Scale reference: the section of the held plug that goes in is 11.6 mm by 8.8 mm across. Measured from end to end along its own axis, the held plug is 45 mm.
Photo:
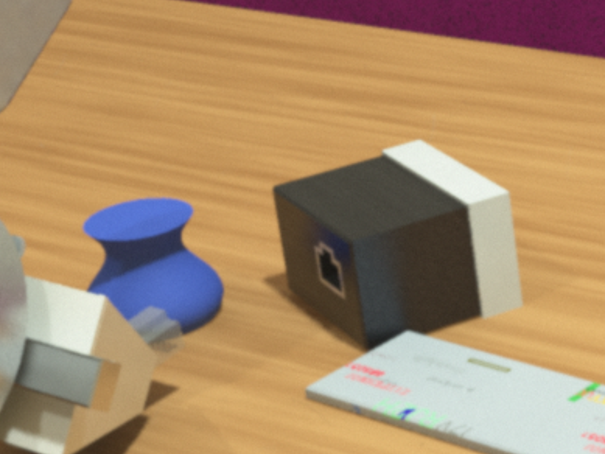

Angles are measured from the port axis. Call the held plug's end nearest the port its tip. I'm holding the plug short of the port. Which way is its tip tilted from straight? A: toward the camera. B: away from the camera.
B
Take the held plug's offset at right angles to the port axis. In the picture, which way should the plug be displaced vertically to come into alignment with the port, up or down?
Up
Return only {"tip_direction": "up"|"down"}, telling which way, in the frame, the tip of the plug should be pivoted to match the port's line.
{"tip_direction": "down"}
